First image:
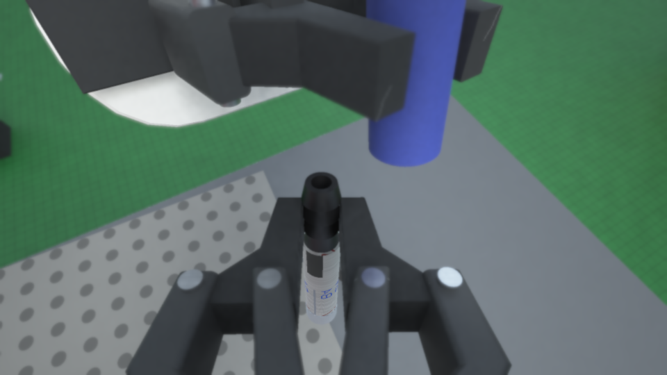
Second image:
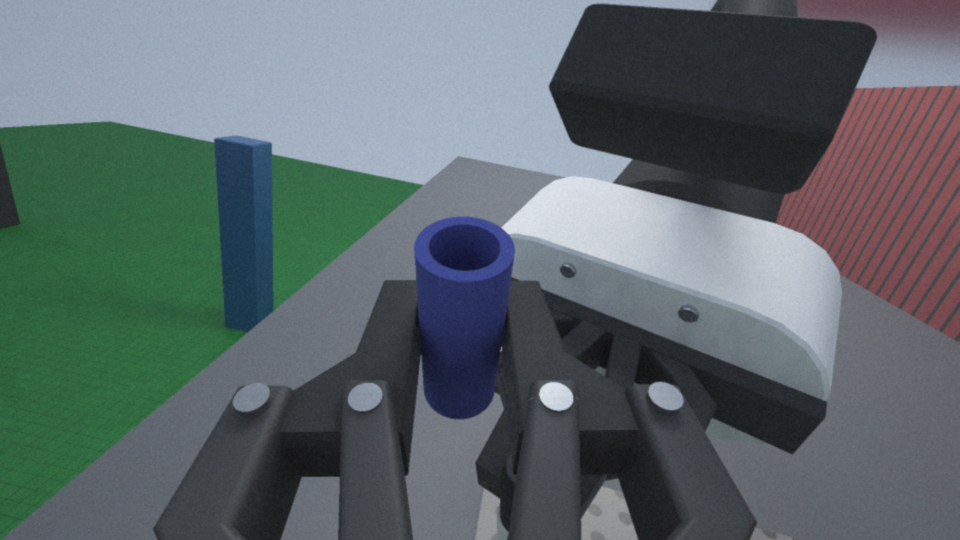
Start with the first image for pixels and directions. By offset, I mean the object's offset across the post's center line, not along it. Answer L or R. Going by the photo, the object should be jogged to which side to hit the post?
L

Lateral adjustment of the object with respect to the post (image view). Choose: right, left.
Left

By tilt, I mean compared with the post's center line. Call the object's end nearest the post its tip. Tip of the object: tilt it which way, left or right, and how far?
7° to the left

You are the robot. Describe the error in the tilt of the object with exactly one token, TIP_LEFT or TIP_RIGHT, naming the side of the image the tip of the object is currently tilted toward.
TIP_RIGHT

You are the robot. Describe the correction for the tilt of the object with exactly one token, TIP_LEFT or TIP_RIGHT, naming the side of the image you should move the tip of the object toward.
TIP_LEFT
